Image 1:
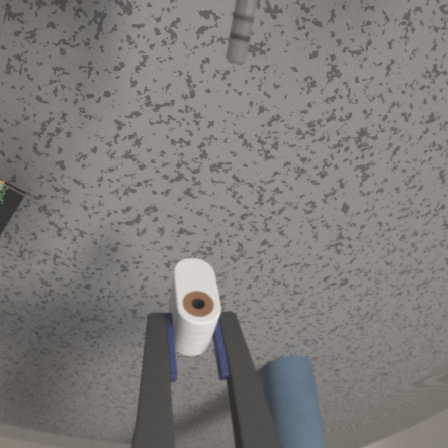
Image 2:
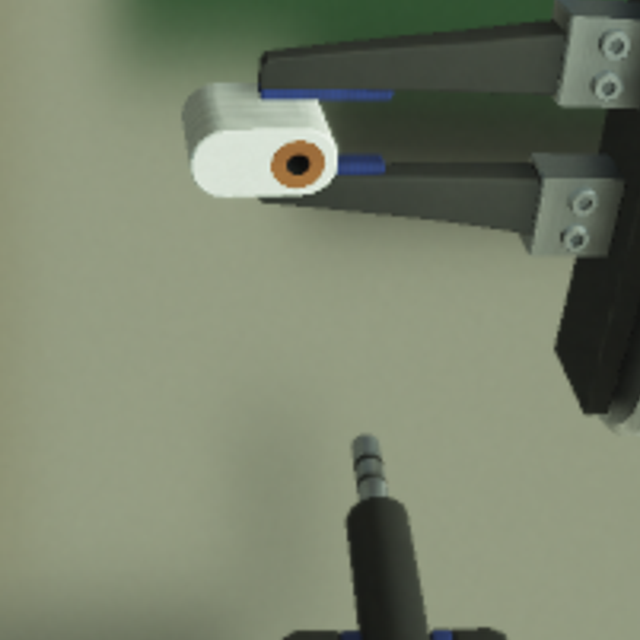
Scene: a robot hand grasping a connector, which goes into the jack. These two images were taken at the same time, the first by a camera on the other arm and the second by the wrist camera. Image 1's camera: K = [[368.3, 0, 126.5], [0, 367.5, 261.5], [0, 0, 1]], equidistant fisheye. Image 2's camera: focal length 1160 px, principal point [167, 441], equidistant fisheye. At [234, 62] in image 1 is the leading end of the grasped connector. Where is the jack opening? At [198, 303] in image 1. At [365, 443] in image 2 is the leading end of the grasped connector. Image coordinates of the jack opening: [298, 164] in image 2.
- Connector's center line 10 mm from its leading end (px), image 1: [245, 8]

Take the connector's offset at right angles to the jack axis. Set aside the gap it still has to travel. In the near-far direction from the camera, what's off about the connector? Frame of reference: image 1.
It's too far from the camera.

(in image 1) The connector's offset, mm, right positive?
-2.1 mm

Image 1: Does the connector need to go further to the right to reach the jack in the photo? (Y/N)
Y
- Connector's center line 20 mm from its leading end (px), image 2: [382, 557]
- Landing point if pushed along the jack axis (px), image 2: [286, 173]
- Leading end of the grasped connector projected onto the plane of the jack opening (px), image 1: [192, 298]

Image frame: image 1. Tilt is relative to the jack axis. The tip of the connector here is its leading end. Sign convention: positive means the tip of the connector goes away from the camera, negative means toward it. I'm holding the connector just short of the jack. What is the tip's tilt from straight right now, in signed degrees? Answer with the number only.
-7

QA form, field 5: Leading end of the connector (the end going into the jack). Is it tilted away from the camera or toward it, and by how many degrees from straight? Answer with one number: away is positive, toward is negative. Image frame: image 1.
-7°
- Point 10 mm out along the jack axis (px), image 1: [204, 280]
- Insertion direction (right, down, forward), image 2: [-0.06, -0.68, 0.73]
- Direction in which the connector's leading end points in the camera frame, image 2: [0.04, -0.61, 0.79]
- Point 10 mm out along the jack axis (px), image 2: [308, 195]

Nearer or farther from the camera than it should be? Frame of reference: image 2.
farther

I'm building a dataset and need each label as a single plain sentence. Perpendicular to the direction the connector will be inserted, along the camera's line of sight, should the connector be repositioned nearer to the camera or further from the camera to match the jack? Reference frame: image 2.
It should be repositioned nearer to the camera.
